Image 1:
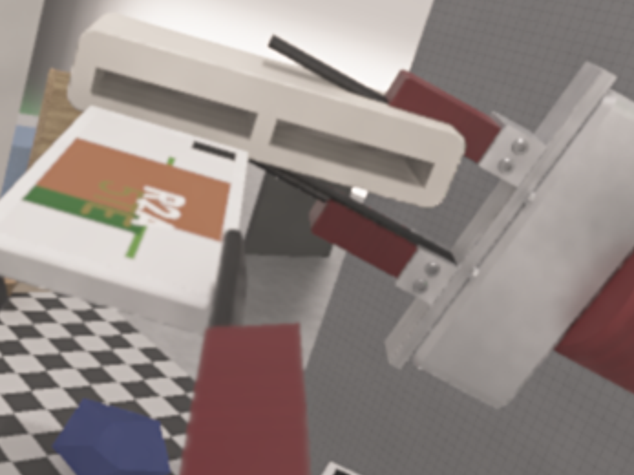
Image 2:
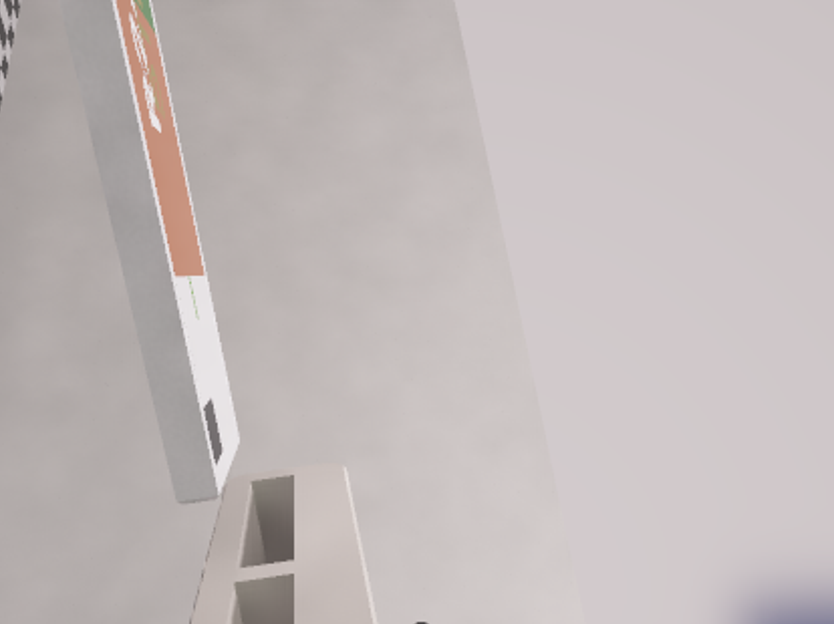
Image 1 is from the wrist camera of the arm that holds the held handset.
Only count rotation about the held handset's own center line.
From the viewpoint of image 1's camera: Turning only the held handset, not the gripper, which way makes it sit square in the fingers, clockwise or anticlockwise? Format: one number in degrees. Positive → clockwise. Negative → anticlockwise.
-22
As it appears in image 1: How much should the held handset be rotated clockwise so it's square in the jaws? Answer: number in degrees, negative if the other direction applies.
-22
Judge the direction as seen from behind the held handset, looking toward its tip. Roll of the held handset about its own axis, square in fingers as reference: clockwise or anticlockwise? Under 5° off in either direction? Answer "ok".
clockwise
